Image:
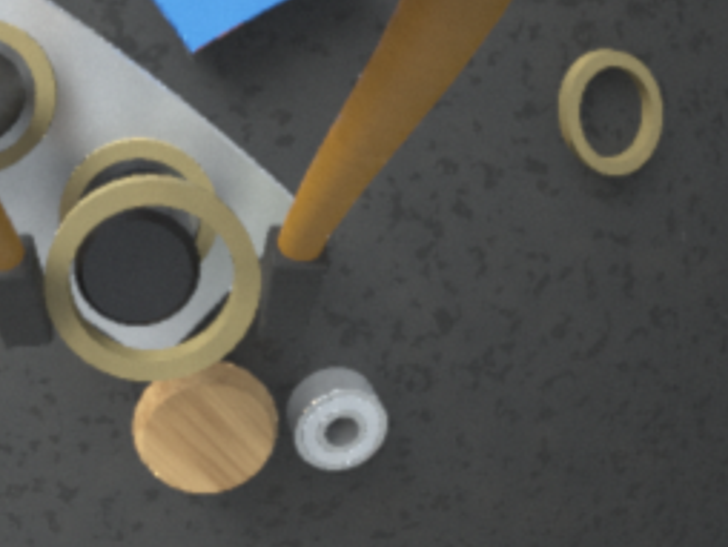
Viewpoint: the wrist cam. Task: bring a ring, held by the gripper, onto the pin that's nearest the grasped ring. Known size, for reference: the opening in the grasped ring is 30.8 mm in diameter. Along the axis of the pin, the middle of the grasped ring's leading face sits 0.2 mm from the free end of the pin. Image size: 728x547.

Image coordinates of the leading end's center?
[152, 276]

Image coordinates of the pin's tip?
[137, 272]

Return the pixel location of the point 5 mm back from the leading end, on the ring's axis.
[152, 286]

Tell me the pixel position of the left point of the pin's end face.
[82, 273]

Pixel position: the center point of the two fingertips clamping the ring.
[153, 321]

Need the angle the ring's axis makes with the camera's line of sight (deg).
20°

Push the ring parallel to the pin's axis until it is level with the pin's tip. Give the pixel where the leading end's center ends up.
[152, 276]

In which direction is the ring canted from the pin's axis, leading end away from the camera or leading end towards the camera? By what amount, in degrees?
0°

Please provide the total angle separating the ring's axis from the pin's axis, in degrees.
0°
